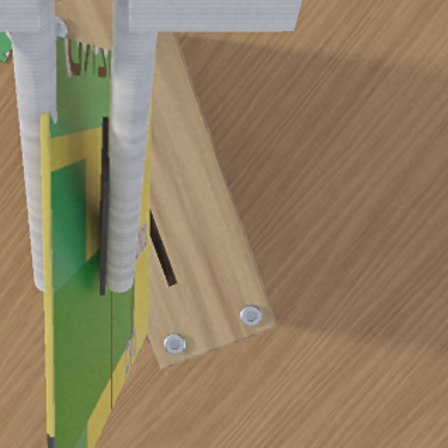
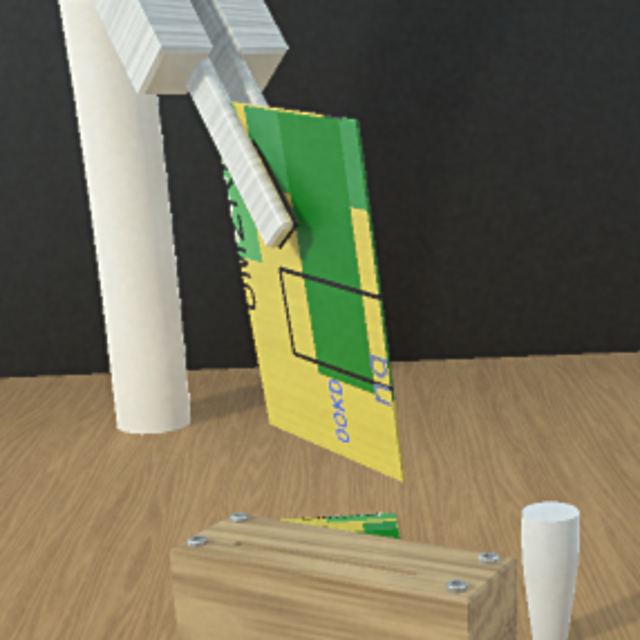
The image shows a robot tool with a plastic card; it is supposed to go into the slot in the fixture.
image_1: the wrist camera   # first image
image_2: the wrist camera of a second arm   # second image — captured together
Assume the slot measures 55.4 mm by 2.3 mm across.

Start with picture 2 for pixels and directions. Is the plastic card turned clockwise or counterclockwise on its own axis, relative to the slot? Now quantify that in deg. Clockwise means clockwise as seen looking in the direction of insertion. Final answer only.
clockwise, 21°

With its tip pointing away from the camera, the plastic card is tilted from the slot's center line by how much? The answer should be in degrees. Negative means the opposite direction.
+9

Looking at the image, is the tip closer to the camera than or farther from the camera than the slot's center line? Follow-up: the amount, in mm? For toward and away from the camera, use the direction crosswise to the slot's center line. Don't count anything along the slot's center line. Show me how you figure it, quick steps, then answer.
Tip at (333, 451), slot at (323, 557)
Gap along the axis ≈ 29.9 mm
Pushed straight in, it lands at (339, 560)
Its miss has a component of 3.3 px closer to the camera
Scale that way ≈ 1.44 px/mm
Offset = 3.3 / 1.44 = 2.3 mm
Answer: closer, 2.3 mm

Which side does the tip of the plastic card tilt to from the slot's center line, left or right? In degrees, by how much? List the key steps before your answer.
Tip at (333, 451)
50 mm back along its center line: (304, 263)
If it were straight, that would be at (323, 254)
The difference has a component of 19.9 px left
At about 4.19 px/mm, that's 19.9 / 4.19 = 4.7 mm
Its rear end leans asin(4.7 / 50) = 5° that way, so its tip points right
Answer: right, 5°

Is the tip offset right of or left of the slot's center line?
right

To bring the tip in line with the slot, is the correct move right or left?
left
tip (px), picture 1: (147, 202)
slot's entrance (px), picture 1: (133, 176)
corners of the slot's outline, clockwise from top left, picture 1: (85, 64), (95, 60), (177, 283), (168, 286)
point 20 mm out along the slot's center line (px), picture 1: (136, 178)
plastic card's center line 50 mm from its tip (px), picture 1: (105, 244)
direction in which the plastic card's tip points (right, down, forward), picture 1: [0.19, -0.28, 0.94]
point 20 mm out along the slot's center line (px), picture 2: (319, 486)
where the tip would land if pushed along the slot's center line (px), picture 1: (141, 195)
